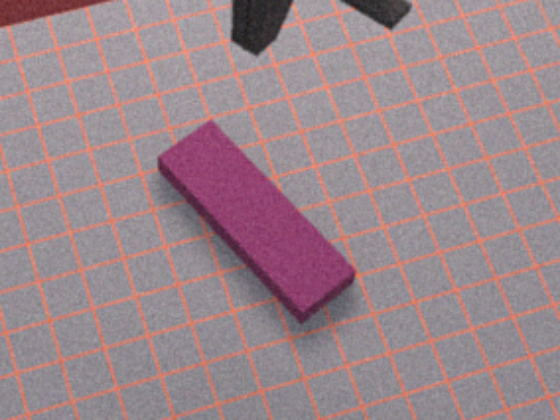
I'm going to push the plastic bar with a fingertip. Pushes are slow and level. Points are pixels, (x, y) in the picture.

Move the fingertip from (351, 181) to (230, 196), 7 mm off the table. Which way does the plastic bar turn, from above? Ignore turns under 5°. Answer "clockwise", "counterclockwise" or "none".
counterclockwise
